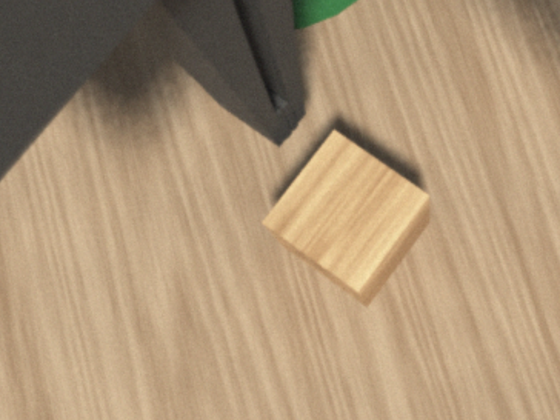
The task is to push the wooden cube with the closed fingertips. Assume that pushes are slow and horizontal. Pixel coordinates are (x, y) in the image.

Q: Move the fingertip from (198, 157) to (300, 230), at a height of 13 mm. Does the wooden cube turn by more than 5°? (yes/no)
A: yes
